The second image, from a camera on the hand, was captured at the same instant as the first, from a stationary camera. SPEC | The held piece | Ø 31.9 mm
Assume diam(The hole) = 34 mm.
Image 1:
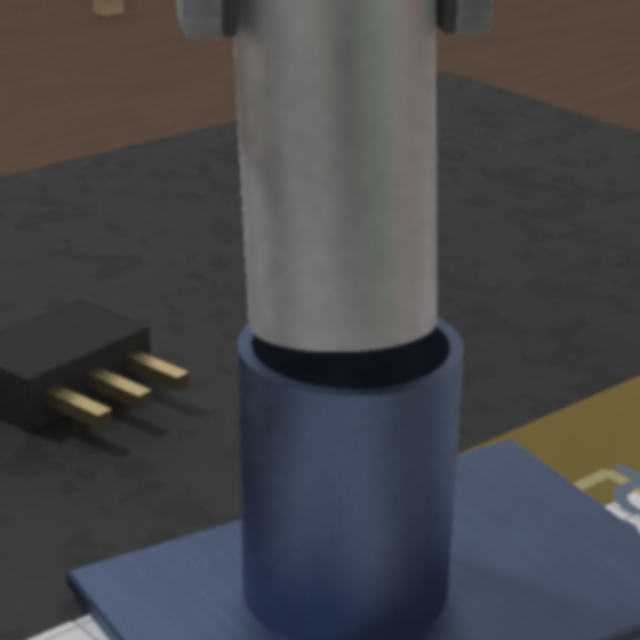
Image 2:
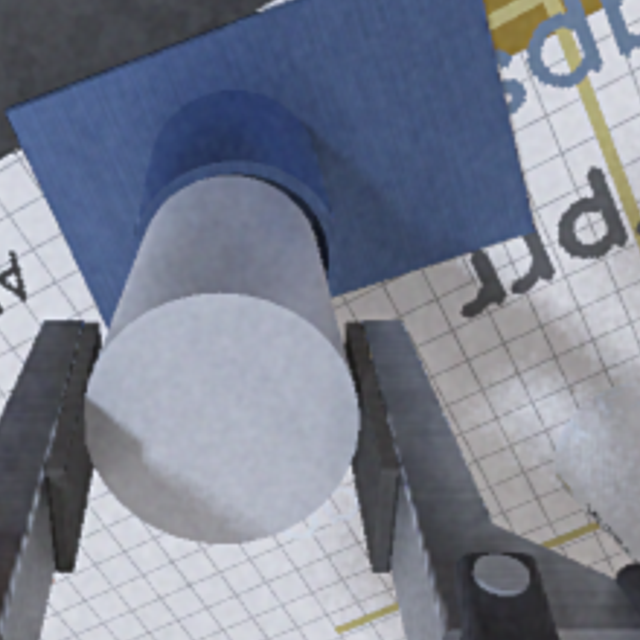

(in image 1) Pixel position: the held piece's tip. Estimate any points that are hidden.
(343, 320)

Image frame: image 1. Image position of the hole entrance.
(351, 343)

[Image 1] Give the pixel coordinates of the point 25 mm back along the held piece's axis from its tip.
(339, 174)

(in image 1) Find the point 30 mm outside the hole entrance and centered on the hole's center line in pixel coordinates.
(354, 174)

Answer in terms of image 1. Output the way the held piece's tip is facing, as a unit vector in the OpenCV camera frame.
[0.00, 0.92, 0.40]

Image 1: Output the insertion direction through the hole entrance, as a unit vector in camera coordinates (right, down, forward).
[-0.05, 0.86, 0.50]

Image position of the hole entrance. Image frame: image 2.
(236, 263)

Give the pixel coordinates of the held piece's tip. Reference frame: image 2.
(229, 264)

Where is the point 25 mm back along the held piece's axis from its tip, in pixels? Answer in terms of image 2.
(227, 308)

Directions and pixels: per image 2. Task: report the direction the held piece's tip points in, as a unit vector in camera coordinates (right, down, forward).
[0.02, -0.36, 0.93]

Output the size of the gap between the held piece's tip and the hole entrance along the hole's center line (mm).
4

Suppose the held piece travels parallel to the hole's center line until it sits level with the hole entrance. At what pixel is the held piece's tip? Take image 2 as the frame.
(229, 256)

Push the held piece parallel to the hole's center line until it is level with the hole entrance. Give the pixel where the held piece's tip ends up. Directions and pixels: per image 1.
(343, 340)

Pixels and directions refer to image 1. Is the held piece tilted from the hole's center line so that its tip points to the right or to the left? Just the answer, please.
right

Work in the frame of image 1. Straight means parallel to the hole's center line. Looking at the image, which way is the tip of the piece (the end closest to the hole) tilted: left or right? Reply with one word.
right

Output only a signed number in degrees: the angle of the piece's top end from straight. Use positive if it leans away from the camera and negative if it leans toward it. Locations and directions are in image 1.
7
